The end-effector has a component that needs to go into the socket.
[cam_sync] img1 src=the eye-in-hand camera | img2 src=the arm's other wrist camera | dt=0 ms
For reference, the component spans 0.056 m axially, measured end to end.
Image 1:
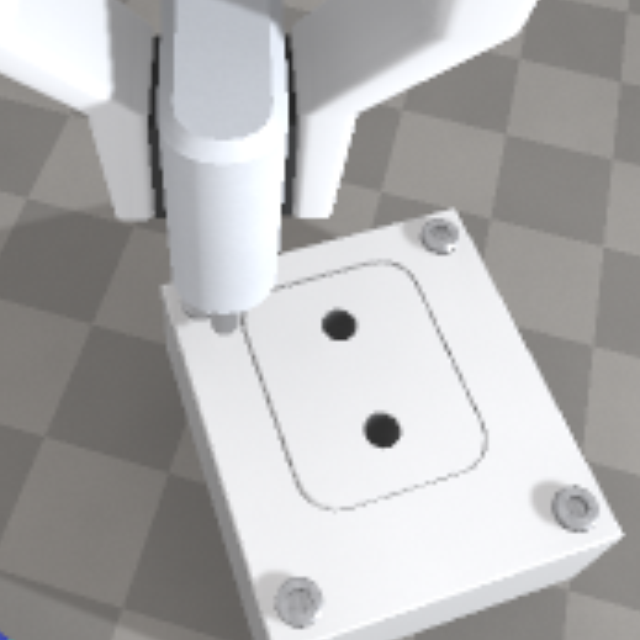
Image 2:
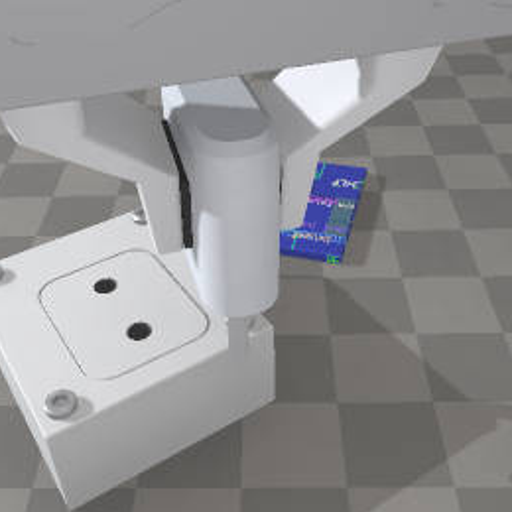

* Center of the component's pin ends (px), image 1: x=224, y=273
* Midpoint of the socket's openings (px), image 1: x=360, y=375
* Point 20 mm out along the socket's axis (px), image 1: x=376, y=318
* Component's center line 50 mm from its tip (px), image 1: x=222, y=65
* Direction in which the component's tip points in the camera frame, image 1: [-0.02, 0.57, 0.82]
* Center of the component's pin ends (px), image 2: x=227, y=324
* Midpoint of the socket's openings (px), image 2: x=121, y=307
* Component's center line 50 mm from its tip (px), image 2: x=216, y=125
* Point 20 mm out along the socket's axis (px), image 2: x=108, y=241
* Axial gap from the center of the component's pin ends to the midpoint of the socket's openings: 3.6 mm
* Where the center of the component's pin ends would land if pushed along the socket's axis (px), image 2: x=228, y=336
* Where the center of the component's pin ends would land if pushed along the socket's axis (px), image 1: x=224, y=284

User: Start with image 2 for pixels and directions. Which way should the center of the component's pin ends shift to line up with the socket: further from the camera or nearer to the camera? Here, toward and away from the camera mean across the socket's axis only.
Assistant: Further

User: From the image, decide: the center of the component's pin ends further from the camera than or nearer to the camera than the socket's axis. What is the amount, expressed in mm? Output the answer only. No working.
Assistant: Nearer, 14.5 mm

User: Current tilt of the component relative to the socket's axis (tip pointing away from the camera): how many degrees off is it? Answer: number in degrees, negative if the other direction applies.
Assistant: 1

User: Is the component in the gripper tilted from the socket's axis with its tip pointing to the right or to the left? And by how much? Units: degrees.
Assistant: 0°

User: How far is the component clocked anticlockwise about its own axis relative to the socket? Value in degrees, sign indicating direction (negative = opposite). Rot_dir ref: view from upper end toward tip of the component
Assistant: -16

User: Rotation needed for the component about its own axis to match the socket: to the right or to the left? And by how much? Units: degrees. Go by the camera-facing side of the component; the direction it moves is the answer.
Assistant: Right, 16°

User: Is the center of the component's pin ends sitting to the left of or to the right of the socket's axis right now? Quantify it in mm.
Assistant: Right, 23.4 mm

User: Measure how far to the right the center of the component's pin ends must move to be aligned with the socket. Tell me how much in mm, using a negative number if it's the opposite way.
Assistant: -23.4
